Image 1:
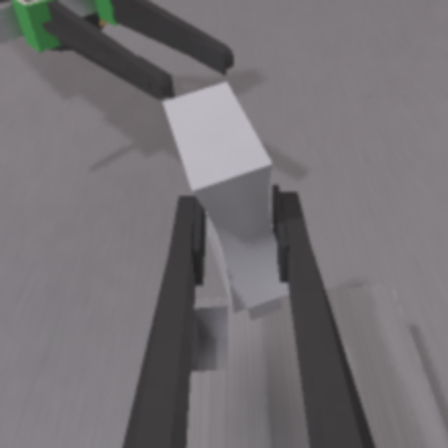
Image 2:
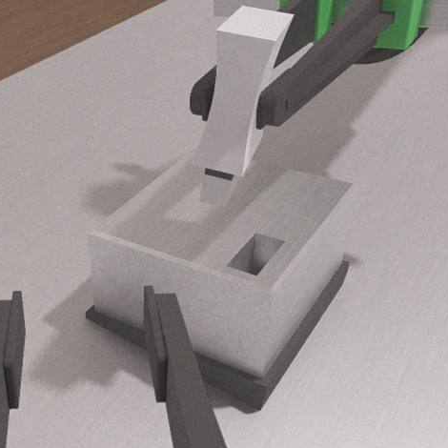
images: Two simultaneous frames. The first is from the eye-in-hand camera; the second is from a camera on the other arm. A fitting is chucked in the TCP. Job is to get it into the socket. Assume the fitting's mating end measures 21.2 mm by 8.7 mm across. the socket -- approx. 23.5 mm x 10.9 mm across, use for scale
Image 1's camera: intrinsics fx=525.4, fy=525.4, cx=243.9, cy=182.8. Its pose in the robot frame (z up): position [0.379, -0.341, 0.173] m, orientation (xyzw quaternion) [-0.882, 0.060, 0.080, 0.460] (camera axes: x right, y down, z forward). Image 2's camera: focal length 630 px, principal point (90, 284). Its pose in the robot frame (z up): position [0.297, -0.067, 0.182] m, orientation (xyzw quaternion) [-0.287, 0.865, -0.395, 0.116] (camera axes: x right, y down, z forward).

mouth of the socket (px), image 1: (209, 337)
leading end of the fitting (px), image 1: (255, 286)
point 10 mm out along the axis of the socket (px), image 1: (205, 314)
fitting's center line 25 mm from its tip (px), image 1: (238, 224)
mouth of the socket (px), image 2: (256, 253)
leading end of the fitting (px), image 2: (219, 191)
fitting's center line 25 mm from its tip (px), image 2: (235, 119)
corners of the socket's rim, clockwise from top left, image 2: (255, 232), (285, 241), (256, 275), (225, 265)
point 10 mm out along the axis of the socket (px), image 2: (258, 228)
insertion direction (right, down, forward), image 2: [0.07, 0.79, 0.60]
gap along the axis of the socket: 19.8 mm
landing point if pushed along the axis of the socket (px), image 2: (216, 241)
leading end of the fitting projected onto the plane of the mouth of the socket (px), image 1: (259, 333)
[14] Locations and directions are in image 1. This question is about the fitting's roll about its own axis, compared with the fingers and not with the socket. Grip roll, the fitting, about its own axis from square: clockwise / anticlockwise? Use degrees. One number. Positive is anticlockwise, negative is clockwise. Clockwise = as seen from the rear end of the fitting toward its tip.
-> +14
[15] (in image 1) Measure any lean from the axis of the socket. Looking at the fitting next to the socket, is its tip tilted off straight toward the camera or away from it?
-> Its tip is tilted off away from the camera.
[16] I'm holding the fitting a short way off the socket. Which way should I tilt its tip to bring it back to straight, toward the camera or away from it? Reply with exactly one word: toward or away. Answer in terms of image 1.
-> toward
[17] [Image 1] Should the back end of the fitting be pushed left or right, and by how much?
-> Right, 7°
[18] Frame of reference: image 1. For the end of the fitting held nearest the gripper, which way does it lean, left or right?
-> left
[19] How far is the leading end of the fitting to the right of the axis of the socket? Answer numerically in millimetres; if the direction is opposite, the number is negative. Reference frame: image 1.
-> +15.0
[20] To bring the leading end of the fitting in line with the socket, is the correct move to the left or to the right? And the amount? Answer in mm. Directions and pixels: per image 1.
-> left, 15.0 mm
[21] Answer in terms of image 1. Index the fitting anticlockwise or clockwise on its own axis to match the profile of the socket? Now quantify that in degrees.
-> clockwise, 13°
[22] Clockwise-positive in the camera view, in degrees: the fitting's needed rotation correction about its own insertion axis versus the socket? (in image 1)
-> 13°
